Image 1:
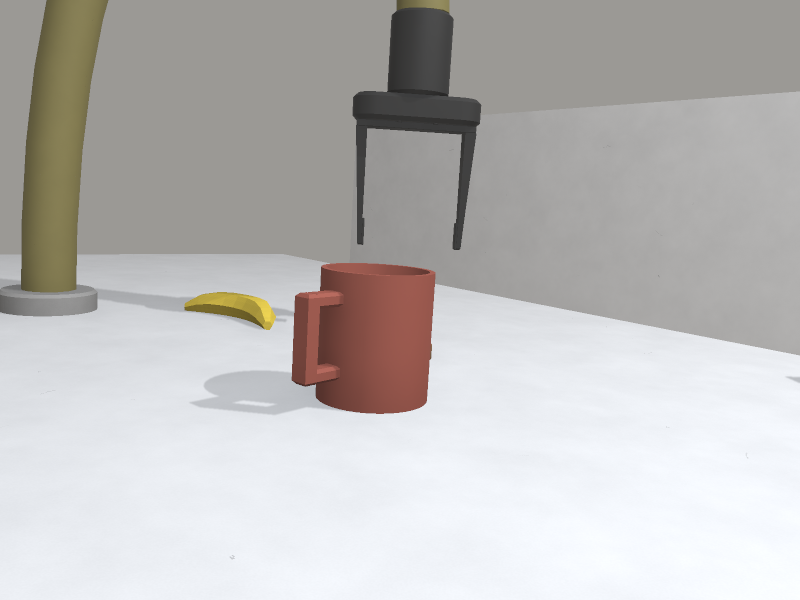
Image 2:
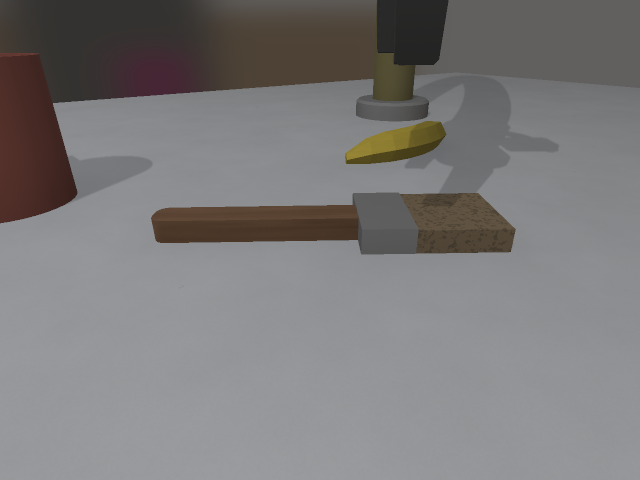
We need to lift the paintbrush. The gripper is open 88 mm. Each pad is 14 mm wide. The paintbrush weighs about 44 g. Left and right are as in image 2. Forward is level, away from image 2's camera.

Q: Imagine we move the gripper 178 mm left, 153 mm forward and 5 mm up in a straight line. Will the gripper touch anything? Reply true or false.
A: false
